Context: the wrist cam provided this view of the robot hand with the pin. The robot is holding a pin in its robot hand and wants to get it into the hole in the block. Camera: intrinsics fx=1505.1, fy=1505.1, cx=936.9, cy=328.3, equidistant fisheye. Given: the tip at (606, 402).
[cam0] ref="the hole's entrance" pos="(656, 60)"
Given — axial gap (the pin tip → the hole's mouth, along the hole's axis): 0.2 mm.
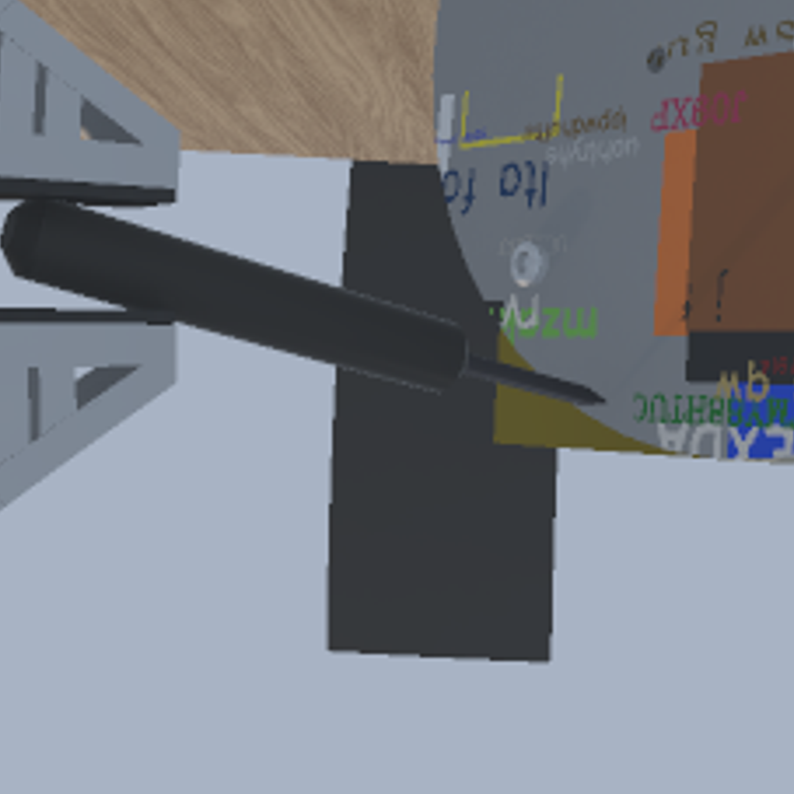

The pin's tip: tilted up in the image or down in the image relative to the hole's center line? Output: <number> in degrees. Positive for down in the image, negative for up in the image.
8.0

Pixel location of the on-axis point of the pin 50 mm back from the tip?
(130, 266)

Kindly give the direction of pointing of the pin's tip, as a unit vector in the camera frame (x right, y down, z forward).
[0.58, 0.23, 0.78]

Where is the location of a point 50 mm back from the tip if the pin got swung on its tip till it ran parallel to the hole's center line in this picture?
(136, 369)

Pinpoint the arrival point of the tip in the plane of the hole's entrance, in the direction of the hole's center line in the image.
(607, 402)
